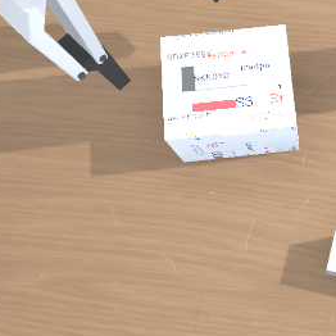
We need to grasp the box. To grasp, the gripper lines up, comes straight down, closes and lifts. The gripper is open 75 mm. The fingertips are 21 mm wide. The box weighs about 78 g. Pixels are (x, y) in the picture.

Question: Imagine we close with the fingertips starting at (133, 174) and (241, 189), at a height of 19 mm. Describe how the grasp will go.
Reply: The fingers miss it, and close on air.
